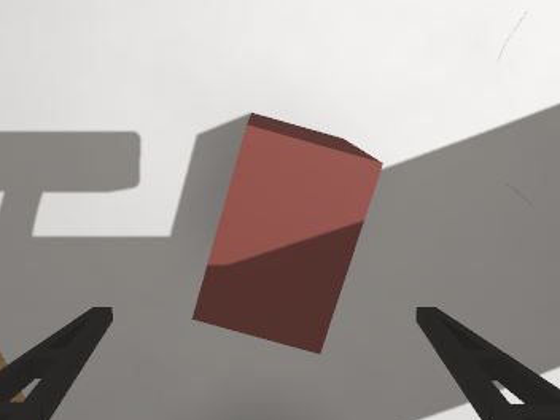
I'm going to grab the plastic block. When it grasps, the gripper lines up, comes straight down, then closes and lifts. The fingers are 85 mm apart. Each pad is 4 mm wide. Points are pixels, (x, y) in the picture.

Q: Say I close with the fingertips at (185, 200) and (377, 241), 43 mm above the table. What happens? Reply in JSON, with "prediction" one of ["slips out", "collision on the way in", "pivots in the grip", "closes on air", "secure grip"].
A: {"prediction": "secure grip"}
